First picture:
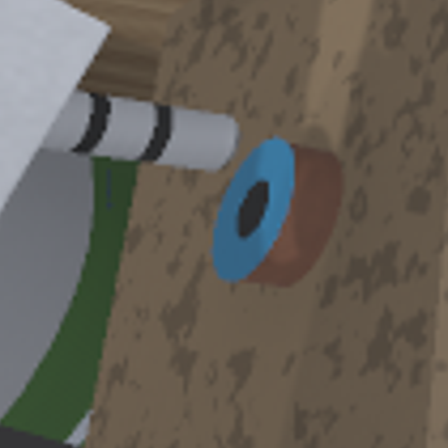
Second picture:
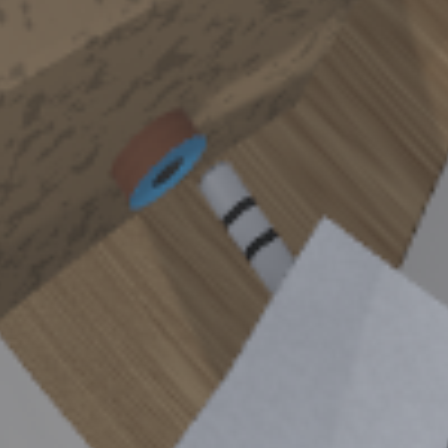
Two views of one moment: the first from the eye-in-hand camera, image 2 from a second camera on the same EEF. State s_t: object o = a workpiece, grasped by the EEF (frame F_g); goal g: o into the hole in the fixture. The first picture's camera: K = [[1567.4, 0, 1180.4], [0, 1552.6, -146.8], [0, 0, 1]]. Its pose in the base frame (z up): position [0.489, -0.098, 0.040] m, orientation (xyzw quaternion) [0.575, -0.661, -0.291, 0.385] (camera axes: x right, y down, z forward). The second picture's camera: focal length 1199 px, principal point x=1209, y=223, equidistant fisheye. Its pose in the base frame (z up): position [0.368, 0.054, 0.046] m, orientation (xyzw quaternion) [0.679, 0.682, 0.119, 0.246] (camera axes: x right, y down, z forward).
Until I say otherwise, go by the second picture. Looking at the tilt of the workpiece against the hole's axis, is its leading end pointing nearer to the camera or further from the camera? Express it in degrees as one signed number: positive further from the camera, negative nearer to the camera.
2.1
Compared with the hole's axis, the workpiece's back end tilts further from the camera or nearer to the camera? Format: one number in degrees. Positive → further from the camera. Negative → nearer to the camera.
-2.1
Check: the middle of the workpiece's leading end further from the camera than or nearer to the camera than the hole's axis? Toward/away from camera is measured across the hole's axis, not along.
Further
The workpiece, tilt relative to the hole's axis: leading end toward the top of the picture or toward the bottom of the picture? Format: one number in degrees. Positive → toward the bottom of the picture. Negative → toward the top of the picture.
-2.8
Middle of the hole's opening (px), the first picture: x=253, y=208
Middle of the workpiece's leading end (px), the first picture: x=229, y=144
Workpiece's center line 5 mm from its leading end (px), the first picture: x=144, y=131
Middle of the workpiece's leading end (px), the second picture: x=211, y=171
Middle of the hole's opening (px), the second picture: x=167, y=172
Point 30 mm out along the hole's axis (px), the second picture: x=383, y=443
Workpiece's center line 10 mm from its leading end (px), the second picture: x=273, y=263
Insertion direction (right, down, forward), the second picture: [-0.58, -0.75, -0.32]
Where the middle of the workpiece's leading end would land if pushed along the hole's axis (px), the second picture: x=198, y=152
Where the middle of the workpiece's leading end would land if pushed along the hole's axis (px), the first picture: x=263, y=151
